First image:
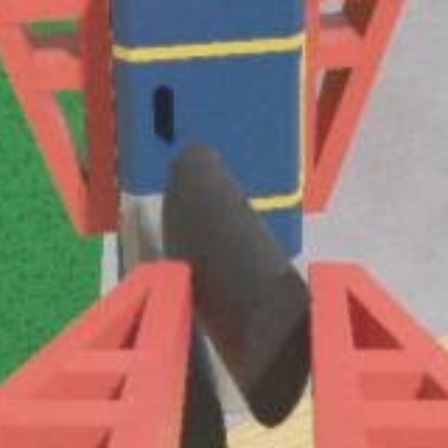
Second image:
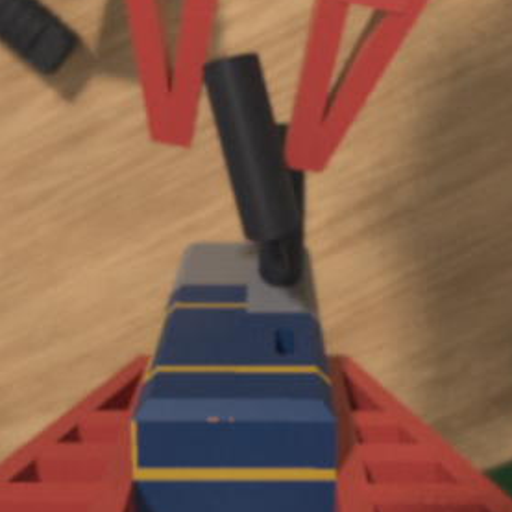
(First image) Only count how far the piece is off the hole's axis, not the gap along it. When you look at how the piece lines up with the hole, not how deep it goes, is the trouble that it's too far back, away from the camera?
Yes
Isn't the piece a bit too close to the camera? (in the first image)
No
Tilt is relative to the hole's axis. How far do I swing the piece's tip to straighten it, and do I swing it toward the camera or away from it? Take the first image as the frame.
10.4°, away from the camera
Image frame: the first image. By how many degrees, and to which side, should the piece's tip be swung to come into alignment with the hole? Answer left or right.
12.7 degrees, right
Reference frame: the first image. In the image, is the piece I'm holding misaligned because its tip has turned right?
No
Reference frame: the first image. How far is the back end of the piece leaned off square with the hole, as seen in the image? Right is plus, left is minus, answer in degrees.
12.7°
